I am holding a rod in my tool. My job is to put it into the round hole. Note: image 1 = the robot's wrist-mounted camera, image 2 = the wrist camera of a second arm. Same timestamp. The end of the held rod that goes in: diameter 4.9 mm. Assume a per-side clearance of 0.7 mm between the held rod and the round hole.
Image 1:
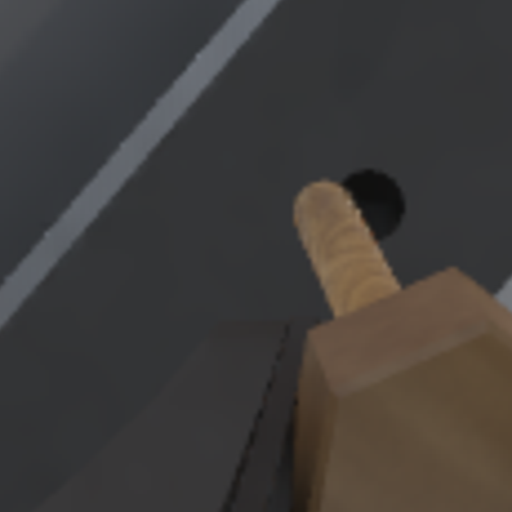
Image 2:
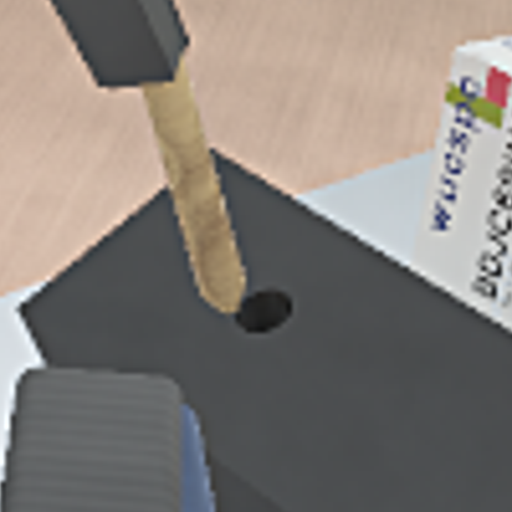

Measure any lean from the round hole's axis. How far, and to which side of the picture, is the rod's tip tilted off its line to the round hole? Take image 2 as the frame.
6° to the left

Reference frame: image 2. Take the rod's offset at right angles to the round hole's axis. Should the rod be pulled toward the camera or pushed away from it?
pushed

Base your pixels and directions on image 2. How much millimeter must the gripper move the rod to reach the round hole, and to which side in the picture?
3 mm to the right

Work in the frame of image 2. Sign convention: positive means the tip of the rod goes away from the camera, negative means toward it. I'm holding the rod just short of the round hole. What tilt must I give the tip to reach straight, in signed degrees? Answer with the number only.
12

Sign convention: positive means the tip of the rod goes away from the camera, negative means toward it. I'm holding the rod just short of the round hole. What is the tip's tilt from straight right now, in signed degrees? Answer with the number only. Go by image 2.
-12
